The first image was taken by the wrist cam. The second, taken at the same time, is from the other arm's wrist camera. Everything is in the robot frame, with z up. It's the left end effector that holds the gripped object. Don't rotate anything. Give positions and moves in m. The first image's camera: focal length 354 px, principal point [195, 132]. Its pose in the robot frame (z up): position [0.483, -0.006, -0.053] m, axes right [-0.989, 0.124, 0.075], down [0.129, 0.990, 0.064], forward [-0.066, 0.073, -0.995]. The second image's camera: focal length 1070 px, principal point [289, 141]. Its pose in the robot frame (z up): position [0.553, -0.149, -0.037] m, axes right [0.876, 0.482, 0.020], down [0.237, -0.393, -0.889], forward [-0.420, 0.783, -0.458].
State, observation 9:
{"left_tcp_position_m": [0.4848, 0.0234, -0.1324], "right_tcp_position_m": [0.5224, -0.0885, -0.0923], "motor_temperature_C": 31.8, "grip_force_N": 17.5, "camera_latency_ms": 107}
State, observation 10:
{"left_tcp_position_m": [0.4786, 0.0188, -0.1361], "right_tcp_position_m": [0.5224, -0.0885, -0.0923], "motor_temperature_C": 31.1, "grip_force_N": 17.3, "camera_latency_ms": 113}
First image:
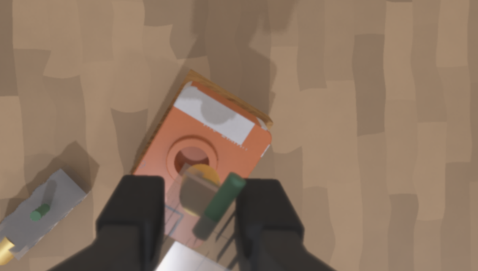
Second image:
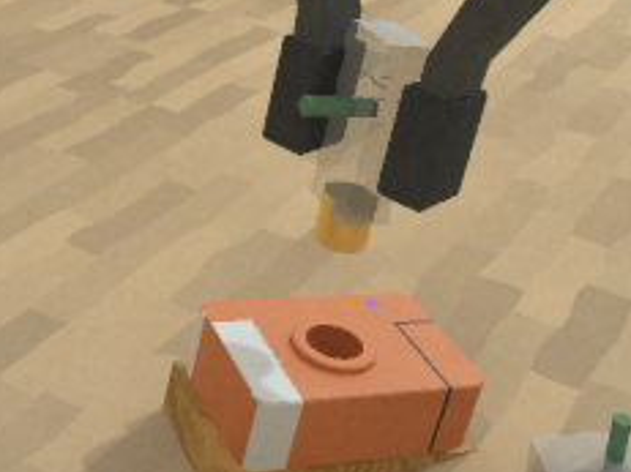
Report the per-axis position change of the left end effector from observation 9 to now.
[-0.0062, -0.0046, -0.0037]
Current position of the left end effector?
[0.4786, 0.0188, -0.1361]
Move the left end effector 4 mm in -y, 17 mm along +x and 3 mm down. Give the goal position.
[0.4956, 0.0148, -0.1391]
